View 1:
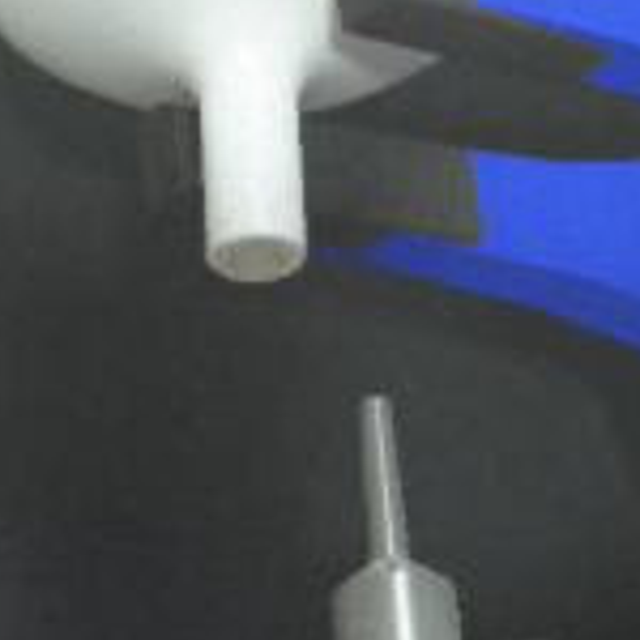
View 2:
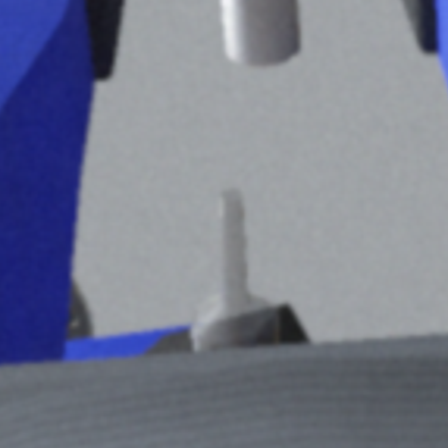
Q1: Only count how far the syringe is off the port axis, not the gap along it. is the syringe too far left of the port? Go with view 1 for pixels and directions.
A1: no
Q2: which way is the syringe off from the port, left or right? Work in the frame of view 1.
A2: right
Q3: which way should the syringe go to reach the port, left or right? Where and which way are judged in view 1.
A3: left
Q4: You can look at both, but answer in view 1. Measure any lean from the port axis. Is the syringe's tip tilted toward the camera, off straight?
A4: No.
